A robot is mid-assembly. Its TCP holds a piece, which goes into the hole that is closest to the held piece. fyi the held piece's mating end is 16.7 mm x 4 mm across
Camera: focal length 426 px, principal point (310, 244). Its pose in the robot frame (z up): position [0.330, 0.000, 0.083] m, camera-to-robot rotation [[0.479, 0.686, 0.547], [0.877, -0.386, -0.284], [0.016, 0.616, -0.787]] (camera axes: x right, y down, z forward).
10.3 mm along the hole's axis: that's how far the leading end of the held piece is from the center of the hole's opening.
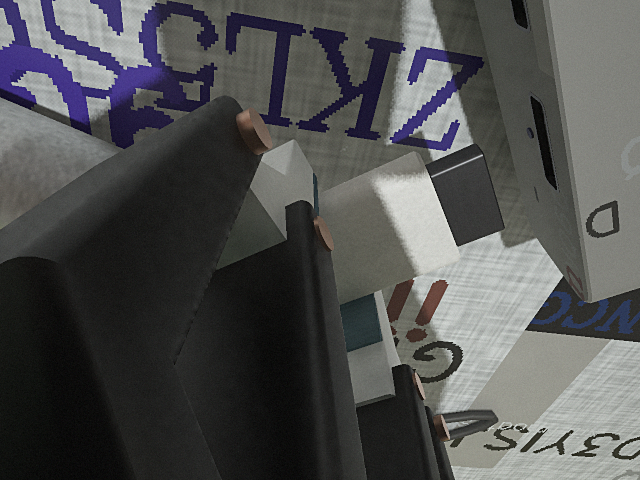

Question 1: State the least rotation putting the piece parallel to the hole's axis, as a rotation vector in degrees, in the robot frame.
[0, 0, 0]

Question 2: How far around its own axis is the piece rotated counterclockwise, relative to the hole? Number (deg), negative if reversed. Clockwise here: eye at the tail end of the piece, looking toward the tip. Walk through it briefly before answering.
Across its tip, its midline runs from (479, 146) to (501, 223)
Matched to the hole, that would run from (479, 146) to (501, 223)
So it's rolled about 0°
So: 0

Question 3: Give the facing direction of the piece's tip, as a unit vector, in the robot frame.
[0.02, 1.00, 0.00]

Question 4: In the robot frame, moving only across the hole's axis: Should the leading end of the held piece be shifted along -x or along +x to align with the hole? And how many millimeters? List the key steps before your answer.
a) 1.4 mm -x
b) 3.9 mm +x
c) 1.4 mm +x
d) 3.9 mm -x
Move down in the image ≈ -3.2 mm, along [0.81, -0.02, 0.59]
Move farther from the camera ≈ 2.1 mm, along [0.59, -0.01, -0.81]
x: -3.2 × 0.81 + 2.1 × 0.59 = -1.4 mm
So: a

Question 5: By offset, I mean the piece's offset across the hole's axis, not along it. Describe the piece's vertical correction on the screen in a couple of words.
Move it up

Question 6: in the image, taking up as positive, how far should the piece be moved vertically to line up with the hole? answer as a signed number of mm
+3.2 mm

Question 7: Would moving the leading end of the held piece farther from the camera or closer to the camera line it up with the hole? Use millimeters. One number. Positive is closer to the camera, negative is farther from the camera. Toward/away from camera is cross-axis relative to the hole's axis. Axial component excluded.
-2.1

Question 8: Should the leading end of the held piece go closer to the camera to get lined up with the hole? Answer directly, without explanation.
no
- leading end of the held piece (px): (491, 187)
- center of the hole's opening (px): (544, 145)
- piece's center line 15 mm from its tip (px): (405, 222)
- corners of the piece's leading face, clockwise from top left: (475, 141), (483, 152), (506, 230), (497, 217)
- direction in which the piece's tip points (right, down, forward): [0.89, -0.37, -0.27]
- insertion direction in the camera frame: [0.89, -0.37, -0.27]
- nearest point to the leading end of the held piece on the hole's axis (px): (482, 171)
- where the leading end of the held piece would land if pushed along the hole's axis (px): (555, 161)
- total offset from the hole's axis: 3.8 mm
